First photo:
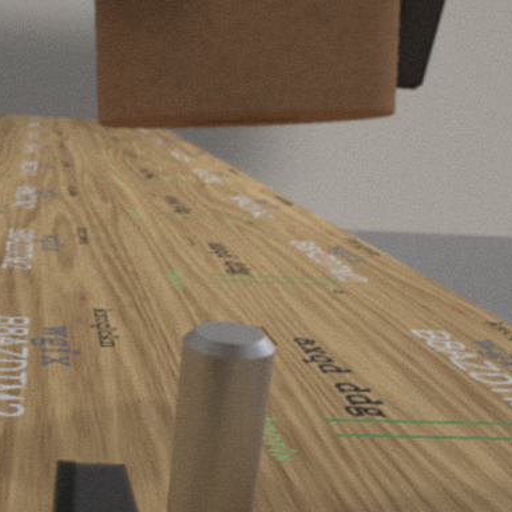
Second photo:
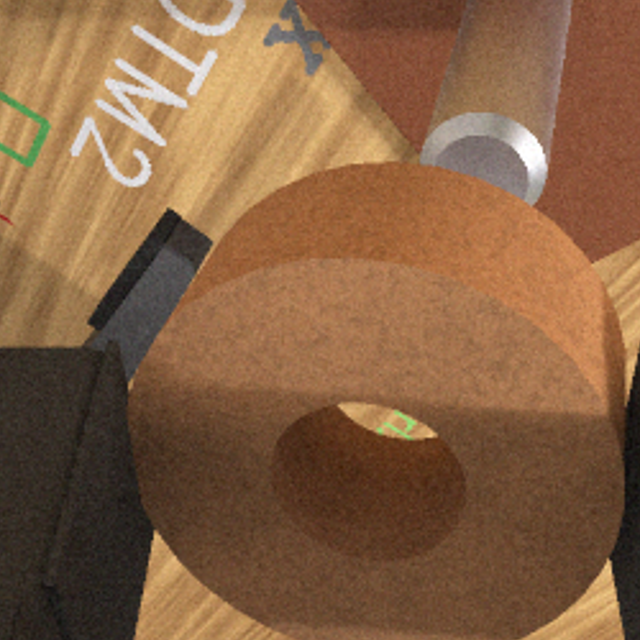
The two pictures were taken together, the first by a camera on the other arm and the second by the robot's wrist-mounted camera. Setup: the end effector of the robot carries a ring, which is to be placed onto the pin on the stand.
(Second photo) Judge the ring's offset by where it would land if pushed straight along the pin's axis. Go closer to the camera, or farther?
Closer.
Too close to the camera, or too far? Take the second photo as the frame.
Too far.
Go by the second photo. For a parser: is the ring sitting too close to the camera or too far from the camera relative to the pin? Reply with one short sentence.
It is too far from the camera.
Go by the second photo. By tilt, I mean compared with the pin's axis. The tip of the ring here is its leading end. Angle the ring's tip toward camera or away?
toward
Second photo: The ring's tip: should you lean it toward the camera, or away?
toward
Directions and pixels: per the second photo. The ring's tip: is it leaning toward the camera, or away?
away
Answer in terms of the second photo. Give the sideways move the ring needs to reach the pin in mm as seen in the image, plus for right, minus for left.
+3.5 mm
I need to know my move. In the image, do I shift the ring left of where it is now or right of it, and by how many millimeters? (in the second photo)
Right of it, 3.5 mm
